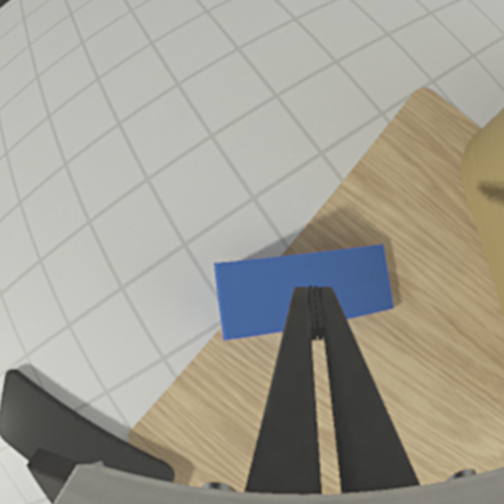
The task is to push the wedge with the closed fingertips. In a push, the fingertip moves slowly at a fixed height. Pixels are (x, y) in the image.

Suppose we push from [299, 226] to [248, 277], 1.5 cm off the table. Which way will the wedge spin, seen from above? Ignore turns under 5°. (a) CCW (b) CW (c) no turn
a
